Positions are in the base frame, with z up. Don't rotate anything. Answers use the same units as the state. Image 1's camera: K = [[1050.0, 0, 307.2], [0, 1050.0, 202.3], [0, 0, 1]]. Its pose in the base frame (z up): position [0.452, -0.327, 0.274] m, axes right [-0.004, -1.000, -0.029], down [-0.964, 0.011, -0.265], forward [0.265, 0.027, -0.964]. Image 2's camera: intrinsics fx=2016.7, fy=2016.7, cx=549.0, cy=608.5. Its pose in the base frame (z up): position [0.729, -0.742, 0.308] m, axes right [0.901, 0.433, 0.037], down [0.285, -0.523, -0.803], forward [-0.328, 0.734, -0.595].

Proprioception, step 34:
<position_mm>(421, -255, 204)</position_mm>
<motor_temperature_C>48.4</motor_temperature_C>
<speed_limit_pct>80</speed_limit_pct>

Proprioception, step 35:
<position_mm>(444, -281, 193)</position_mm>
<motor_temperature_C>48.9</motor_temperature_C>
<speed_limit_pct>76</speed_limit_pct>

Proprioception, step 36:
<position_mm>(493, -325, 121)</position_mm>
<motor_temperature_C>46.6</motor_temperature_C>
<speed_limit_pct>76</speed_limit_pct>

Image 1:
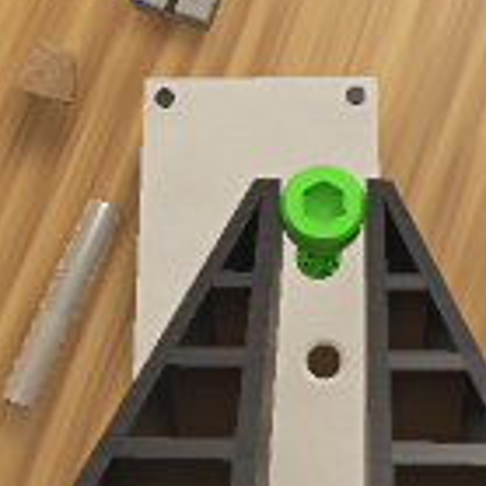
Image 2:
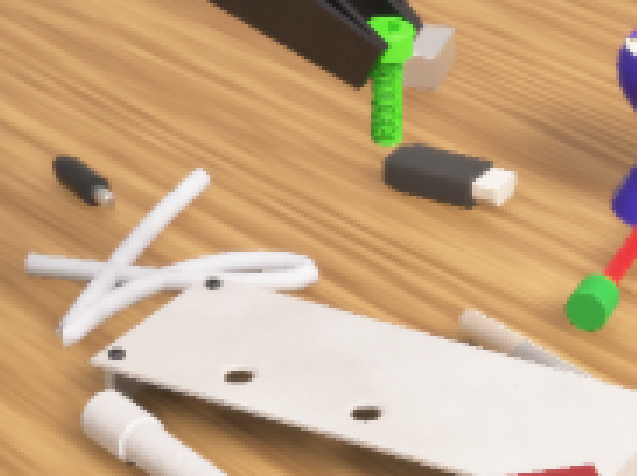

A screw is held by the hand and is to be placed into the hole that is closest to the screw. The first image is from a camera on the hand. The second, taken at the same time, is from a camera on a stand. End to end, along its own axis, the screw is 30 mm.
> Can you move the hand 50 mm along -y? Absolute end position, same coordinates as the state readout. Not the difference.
(493, -375, 121)
